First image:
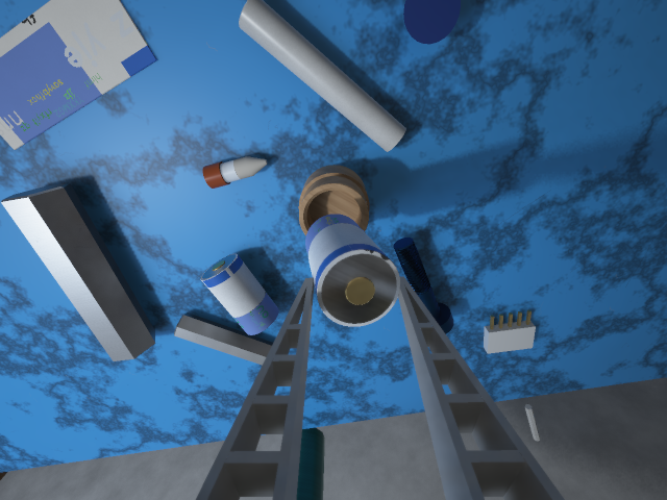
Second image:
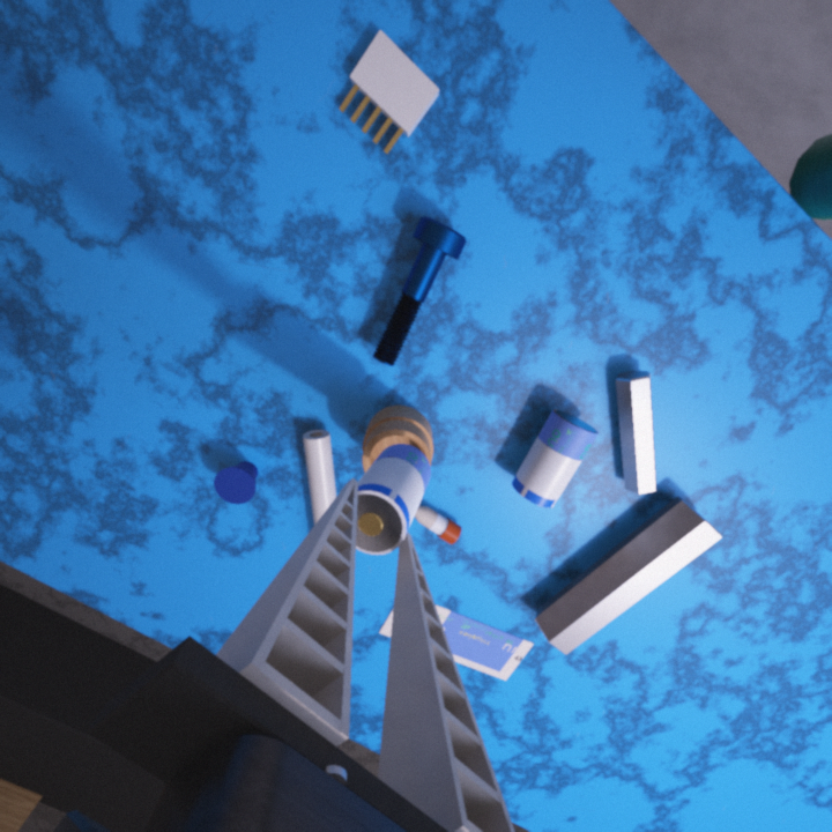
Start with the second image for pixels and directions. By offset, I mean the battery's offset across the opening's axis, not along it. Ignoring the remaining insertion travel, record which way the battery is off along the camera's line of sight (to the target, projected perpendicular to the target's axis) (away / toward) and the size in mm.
Toward, 4.9 mm
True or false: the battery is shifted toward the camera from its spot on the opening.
True
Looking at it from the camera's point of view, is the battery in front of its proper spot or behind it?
front
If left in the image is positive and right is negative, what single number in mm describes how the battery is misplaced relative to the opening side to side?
-4.6 mm
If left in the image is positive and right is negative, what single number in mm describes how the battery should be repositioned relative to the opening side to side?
+4.6 mm
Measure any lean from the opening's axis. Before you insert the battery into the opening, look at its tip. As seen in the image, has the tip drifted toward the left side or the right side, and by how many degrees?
The right side, 12 degrees
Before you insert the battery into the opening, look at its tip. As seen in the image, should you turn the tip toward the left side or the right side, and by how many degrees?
The left side, 12 degrees
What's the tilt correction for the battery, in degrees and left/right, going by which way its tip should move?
12° left
